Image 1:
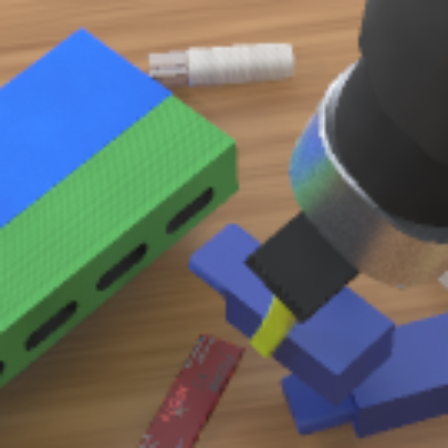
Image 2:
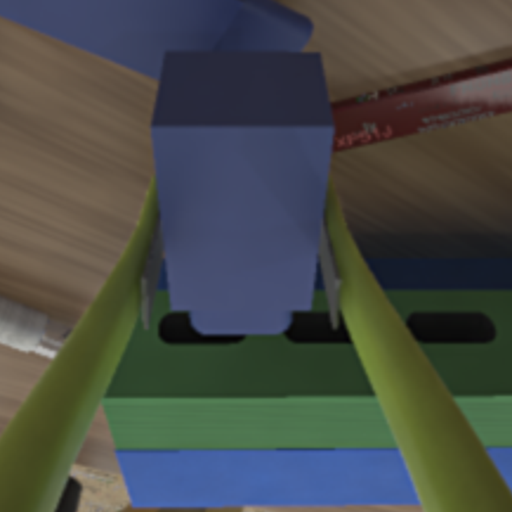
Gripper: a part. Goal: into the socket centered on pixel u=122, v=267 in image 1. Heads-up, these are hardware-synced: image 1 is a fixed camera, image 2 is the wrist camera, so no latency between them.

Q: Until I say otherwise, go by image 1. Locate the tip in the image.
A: (211,245)
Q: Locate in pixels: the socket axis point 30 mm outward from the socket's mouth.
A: (184,315)
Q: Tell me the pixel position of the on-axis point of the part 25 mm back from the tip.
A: (264,287)
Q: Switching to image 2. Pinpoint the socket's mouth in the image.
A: (327,327)
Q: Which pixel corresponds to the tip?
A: (241,318)
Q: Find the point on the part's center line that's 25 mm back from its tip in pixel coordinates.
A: (241,252)
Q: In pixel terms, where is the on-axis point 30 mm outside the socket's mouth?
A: (339,262)
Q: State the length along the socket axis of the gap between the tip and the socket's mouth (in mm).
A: 20.7
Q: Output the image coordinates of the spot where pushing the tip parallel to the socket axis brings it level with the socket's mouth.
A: (240,360)
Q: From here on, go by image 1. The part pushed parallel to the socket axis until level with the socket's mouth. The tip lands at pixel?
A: (168,213)
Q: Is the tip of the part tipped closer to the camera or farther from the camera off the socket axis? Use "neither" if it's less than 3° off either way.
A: neither
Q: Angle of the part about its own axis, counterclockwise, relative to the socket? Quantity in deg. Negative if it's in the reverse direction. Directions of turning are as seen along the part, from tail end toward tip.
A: 0
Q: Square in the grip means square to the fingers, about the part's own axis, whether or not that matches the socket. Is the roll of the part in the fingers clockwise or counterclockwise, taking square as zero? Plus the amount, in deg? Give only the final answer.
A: 0°
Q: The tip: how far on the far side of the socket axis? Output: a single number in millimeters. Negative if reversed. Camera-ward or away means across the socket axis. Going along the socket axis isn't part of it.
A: 3.0
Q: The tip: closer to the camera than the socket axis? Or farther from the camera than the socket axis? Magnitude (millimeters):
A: 3.0 mm farther
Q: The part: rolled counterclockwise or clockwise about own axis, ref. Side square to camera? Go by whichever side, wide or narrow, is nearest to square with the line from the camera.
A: Clockwise
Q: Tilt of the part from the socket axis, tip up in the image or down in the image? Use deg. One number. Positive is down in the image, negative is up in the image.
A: -1
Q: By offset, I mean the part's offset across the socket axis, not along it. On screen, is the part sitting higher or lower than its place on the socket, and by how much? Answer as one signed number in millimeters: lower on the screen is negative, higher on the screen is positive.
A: +24.4 mm
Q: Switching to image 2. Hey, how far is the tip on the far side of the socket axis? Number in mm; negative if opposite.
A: -11.7
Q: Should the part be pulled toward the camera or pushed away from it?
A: pushed
